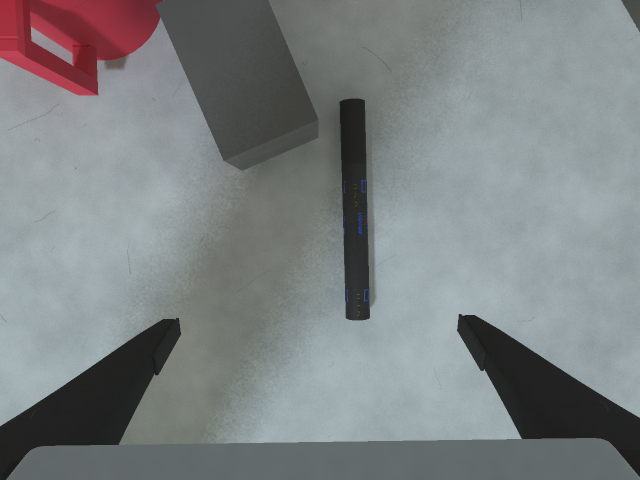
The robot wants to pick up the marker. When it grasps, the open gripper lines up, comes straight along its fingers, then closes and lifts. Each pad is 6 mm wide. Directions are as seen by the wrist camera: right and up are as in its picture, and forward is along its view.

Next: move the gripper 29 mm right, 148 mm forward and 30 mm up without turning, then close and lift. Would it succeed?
Yes.

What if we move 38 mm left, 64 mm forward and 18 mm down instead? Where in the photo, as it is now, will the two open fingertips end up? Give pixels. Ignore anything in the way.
(142, 337) and (334, 334)

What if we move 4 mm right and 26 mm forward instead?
(213, 312) and (447, 309)

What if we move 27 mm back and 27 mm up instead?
(147, 244) and (490, 240)

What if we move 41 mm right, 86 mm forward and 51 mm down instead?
(311, 391) and (483, 388)

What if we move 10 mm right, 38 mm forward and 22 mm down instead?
(233, 360) and (452, 357)

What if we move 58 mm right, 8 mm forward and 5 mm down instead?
(356, 334) and (617, 331)

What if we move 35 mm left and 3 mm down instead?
(72, 335) and (350, 332)
